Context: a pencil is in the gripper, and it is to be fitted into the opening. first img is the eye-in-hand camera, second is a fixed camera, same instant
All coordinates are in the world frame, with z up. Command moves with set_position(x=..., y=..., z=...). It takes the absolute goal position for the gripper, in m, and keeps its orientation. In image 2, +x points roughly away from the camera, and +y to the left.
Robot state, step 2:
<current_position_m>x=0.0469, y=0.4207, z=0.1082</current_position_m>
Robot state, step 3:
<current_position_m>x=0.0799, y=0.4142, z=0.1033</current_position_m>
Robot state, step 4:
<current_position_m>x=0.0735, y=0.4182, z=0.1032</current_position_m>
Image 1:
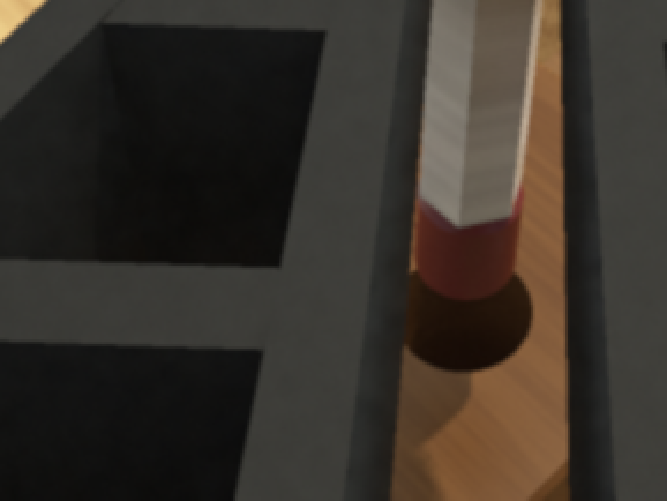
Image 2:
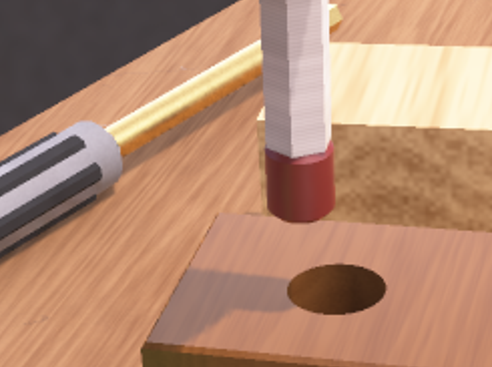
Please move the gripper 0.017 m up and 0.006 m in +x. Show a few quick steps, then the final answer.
Now at x=0.0735, y=0.4182, z=0.1032
Move by x=0.0060, y=0.0000, z=0.0170
x: 0.0735 + 0.0060 = 0.0795
y: 0.4182 + 0.0000 = 0.4182
z: 0.1032 + 0.0170 = 0.1202
Answer: set_position(x=0.0795, y=0.4182, z=0.1202)
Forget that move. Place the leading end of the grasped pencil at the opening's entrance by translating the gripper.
set_position(x=0.0758, y=0.4135, z=0.0885)
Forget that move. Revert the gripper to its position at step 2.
set_position(x=0.0469, y=0.4207, z=0.1082)
